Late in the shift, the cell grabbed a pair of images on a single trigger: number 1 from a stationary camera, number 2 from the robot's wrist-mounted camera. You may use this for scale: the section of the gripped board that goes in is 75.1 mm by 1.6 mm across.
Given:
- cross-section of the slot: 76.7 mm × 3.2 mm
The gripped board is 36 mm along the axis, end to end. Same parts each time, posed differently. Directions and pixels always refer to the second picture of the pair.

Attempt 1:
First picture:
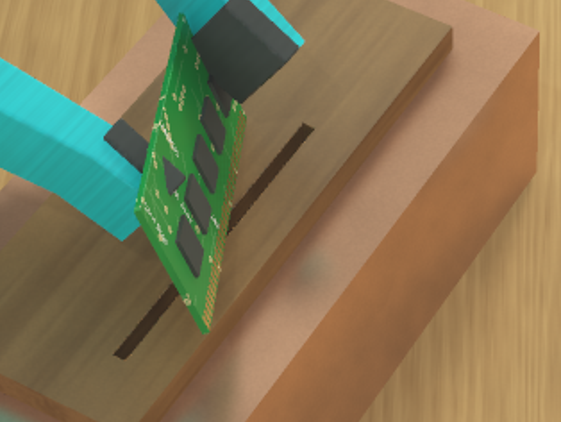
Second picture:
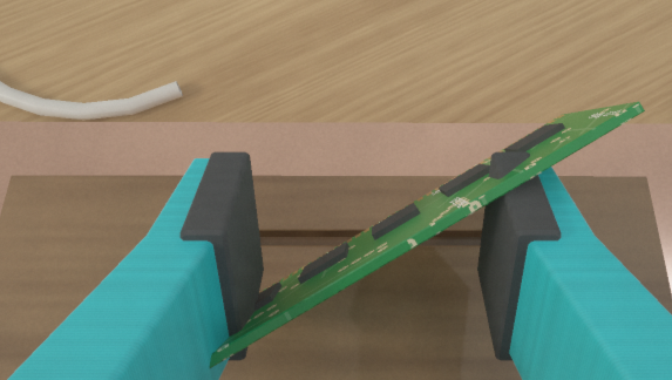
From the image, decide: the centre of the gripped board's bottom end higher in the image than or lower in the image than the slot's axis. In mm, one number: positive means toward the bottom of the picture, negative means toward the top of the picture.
-3.1

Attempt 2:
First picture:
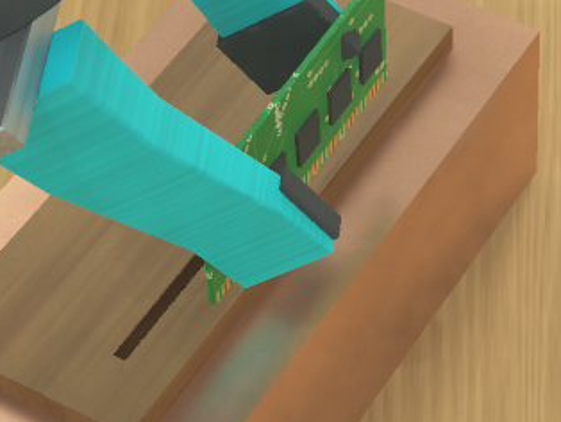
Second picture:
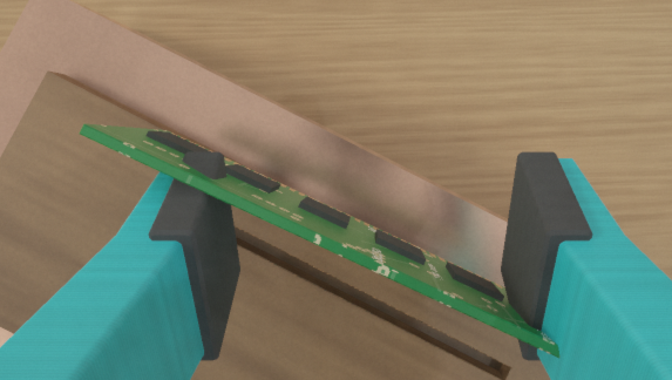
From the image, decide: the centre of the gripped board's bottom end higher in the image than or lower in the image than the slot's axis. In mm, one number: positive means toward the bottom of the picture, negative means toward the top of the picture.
-19.9

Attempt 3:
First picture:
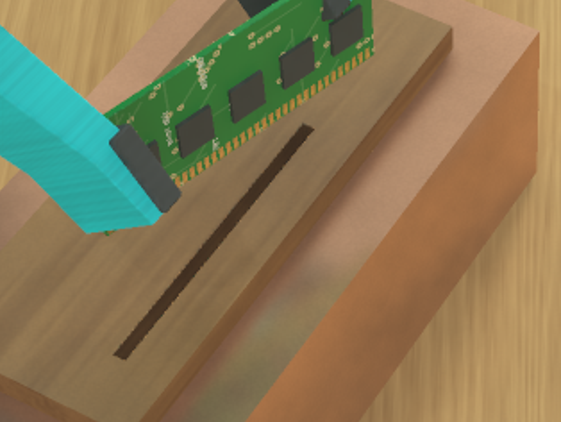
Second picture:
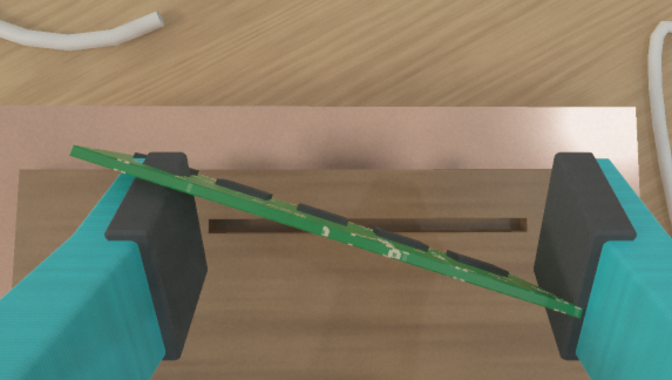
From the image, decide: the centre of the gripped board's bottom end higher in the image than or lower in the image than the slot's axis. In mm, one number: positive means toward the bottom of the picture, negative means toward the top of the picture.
-3.7

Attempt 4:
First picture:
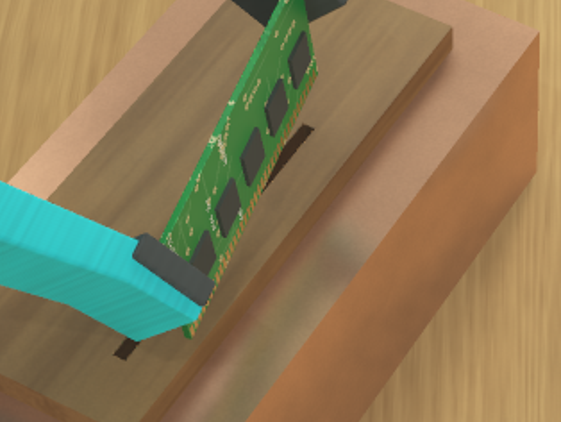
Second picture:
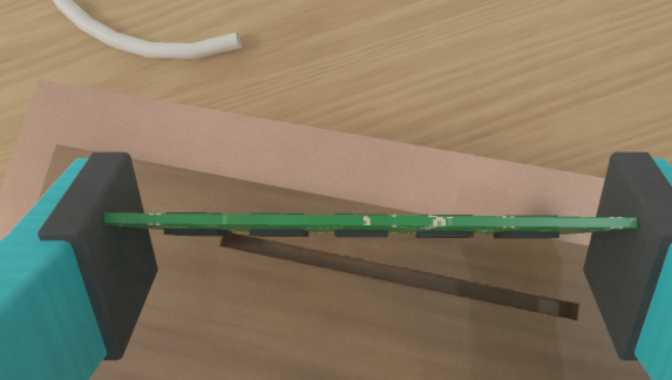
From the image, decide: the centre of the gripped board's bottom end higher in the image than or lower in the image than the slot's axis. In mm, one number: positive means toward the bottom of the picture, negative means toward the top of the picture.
-8.6
